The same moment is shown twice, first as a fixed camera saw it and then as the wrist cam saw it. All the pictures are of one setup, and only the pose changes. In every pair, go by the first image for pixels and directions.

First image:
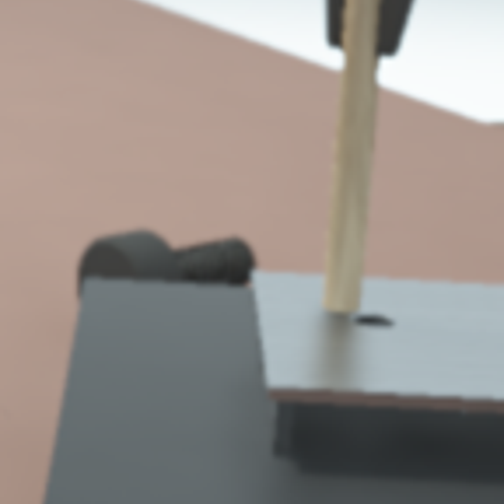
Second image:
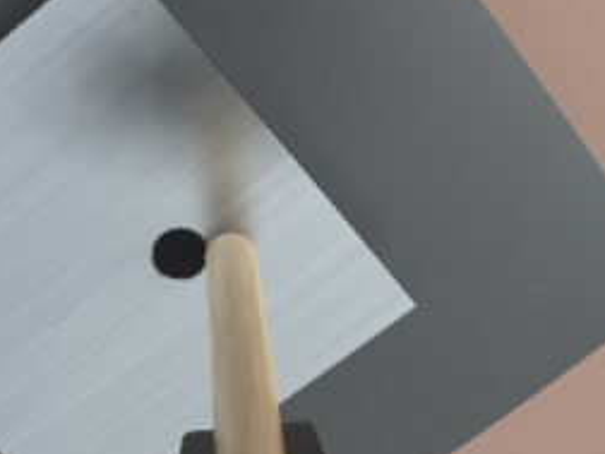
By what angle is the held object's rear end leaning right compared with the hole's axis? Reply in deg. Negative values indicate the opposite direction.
0
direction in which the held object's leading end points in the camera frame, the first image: [-0.06, 0.96, 0.26]

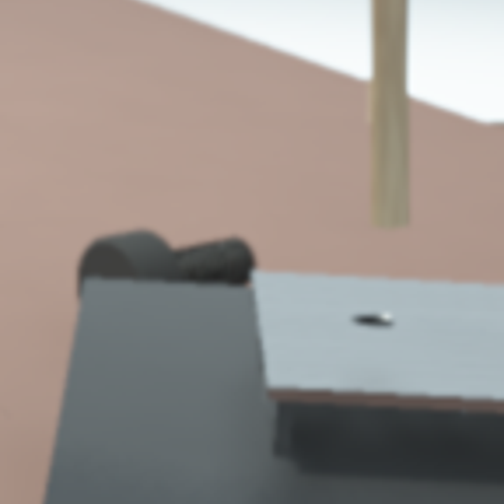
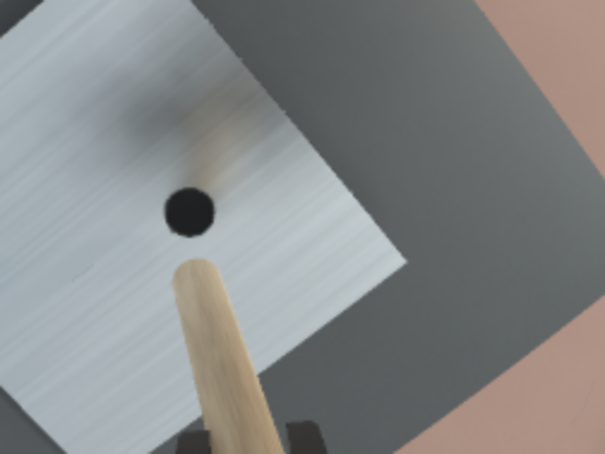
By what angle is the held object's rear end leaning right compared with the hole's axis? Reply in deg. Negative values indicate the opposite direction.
-5
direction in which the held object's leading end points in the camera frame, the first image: [0.03, 0.98, 0.22]

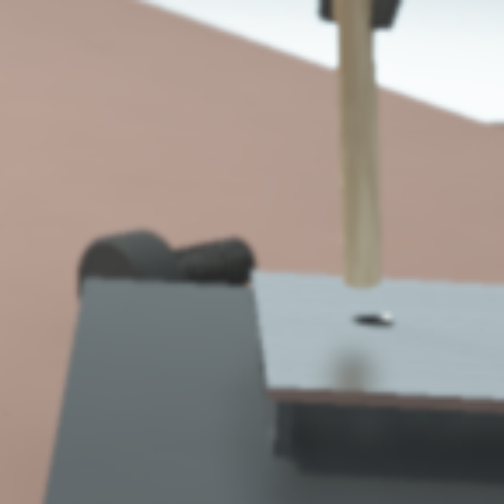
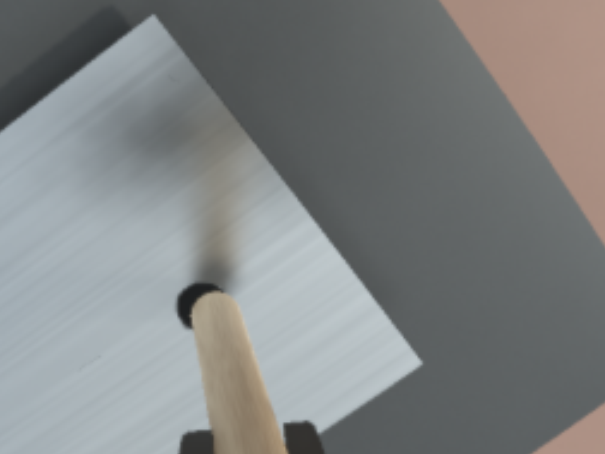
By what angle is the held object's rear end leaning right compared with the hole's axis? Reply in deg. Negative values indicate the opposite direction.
-6
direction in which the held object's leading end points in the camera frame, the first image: [0.05, 0.94, 0.33]

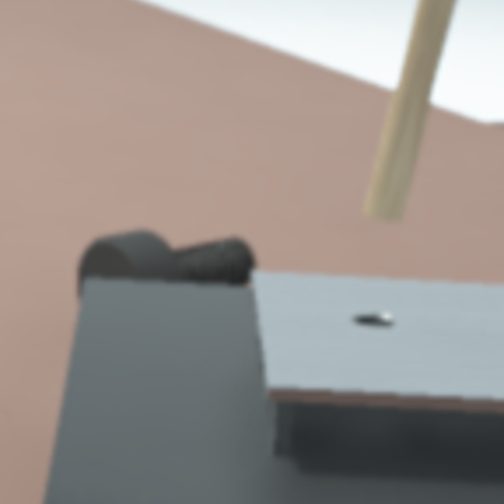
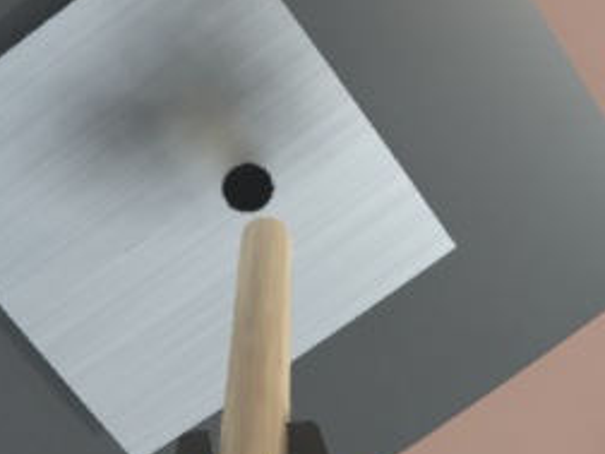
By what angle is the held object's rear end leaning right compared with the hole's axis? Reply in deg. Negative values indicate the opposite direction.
+9
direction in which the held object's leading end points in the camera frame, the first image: [-0.22, 0.95, 0.23]
